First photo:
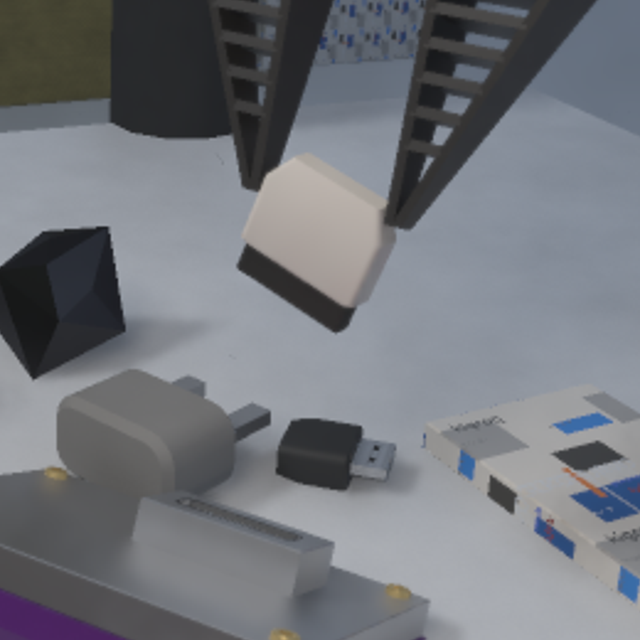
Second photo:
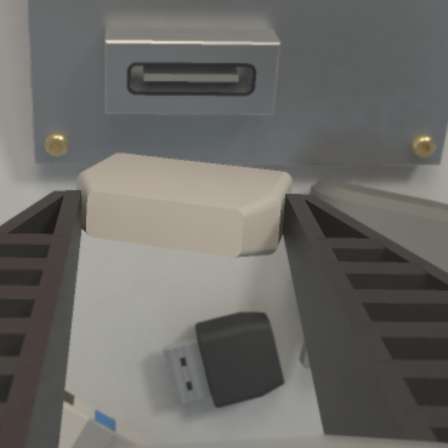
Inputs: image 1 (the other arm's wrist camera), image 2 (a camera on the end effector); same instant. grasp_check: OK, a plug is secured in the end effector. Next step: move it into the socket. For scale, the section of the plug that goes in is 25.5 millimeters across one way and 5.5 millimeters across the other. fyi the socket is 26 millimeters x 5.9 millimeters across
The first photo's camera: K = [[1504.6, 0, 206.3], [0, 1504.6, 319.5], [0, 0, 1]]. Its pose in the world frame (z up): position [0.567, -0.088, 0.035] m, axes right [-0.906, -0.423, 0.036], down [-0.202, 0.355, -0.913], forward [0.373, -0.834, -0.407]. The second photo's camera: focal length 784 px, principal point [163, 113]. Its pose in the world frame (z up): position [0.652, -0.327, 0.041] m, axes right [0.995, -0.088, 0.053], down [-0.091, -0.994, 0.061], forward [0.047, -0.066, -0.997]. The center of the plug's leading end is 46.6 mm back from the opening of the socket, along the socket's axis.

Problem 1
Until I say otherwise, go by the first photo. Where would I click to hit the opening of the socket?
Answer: [238, 519]
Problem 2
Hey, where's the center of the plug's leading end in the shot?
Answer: [290, 297]
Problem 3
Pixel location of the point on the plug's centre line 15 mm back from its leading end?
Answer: [319, 233]
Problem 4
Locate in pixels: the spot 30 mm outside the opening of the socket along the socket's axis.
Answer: [270, 376]
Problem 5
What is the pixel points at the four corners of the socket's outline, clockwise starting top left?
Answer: [176, 501], [190, 499], [300, 536], [288, 540]
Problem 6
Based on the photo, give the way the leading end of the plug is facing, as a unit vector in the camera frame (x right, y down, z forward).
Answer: [-0.34, 0.82, 0.47]
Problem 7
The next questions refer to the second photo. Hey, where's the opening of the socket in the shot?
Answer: [191, 79]
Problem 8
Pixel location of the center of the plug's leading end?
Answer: [207, 179]
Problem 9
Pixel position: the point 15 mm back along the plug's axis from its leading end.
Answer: [185, 201]
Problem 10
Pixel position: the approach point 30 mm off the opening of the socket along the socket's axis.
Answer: [204, 142]
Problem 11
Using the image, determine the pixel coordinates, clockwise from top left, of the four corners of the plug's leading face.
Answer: [131, 153], [289, 171], [286, 205], [129, 186]
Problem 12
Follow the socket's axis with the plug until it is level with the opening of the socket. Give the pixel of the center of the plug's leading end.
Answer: [186, 71]
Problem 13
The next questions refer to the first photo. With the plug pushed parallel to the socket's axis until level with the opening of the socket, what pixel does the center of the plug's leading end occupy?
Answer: [239, 521]
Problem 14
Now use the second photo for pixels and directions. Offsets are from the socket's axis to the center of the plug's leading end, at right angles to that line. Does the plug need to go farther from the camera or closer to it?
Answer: Farther from the camera, by 1.9 mm.
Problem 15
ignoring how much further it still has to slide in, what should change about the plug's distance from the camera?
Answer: make it farther
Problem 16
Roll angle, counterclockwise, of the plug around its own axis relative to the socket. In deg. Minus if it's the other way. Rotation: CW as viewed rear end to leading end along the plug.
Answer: 0
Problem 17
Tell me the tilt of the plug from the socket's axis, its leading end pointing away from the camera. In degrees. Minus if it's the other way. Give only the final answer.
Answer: 20
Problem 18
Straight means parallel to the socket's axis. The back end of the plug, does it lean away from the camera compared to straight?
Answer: No
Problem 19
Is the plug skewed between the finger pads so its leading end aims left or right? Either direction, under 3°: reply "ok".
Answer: Right
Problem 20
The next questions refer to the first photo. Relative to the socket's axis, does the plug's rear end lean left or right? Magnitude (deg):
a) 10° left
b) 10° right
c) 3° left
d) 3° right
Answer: b
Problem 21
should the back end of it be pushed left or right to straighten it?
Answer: left
